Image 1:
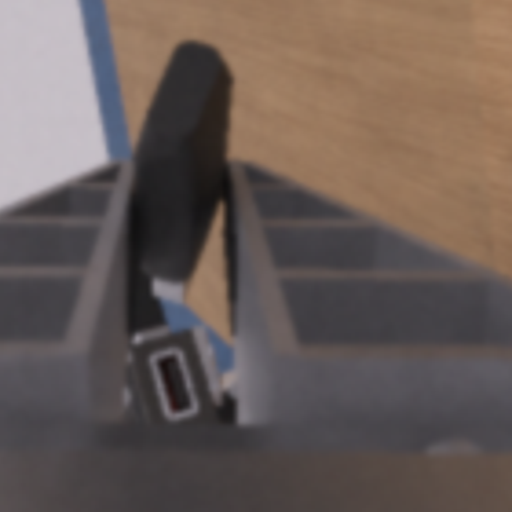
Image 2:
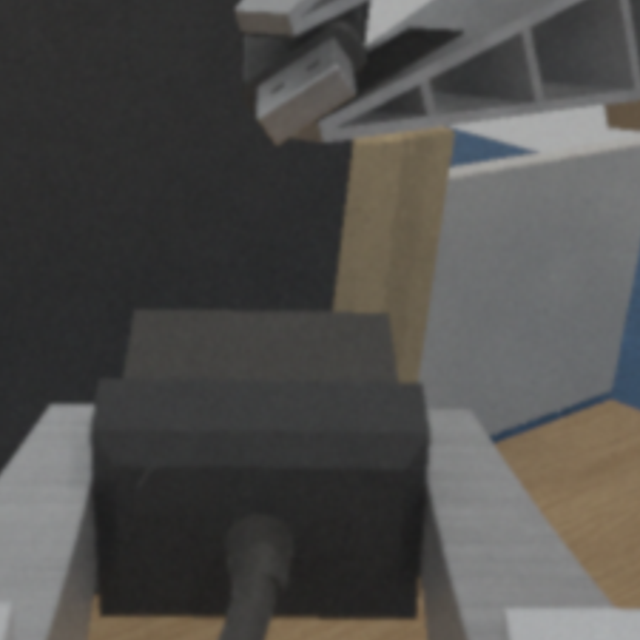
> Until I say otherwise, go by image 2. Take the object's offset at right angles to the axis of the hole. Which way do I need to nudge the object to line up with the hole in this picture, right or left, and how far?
Left, 5.2 mm

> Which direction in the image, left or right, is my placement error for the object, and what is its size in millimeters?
Right, 5.2 mm

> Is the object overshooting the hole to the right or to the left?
right
